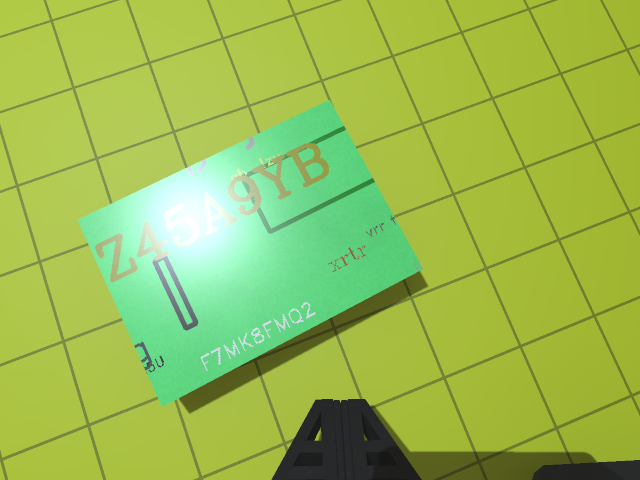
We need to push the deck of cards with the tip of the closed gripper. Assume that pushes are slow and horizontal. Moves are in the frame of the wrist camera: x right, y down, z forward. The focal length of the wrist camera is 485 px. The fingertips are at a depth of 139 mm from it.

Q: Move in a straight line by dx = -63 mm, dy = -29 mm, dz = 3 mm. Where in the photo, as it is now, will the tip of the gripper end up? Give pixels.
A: (124, 306)

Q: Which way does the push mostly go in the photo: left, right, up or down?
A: left

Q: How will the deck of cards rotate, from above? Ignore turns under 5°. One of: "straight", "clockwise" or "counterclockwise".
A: clockwise

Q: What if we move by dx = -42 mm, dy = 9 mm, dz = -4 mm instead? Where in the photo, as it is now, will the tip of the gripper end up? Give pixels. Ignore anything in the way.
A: (190, 445)

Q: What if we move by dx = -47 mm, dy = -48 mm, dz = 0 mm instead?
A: (174, 239)

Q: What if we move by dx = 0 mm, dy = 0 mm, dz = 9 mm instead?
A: (338, 396)

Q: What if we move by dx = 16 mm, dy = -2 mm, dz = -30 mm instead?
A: (415, 441)
